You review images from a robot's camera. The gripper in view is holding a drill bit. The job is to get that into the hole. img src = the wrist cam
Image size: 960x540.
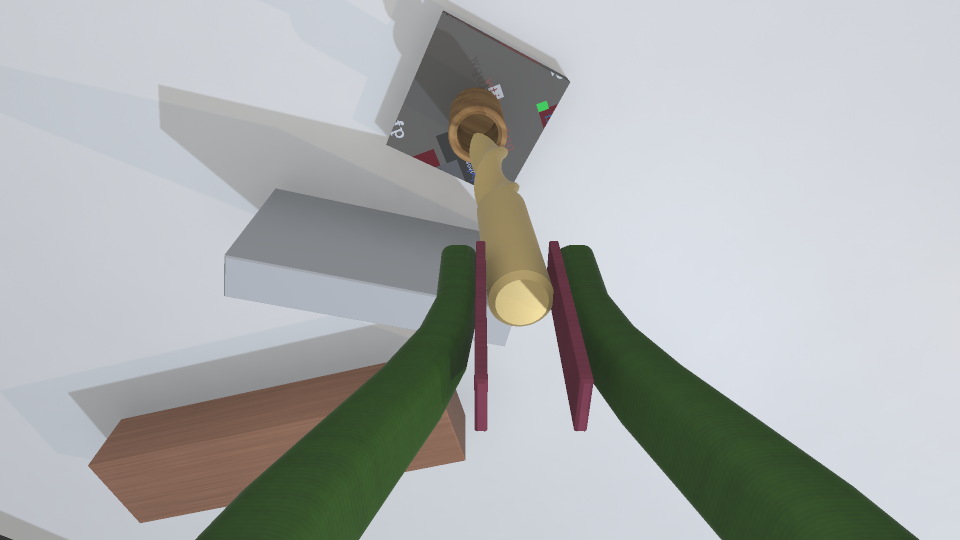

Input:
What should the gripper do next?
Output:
Move the drill bit 3 mm left and 3 mm toward the camera. Then guide it straight in.

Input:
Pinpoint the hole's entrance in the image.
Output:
(477, 135)

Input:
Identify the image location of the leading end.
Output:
(487, 146)

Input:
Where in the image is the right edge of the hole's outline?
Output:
(498, 133)

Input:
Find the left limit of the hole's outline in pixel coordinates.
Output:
(456, 137)

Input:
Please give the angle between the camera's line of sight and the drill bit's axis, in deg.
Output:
17°

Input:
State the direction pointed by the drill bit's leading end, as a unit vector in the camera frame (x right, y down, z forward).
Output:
[-0.06, -0.49, 0.87]

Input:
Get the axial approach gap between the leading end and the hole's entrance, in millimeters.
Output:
3 mm

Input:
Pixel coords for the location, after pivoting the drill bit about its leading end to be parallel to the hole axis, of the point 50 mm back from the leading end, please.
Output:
(494, 205)

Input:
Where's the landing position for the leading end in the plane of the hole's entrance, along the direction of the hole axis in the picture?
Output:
(486, 144)

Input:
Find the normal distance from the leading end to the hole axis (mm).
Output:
4 mm
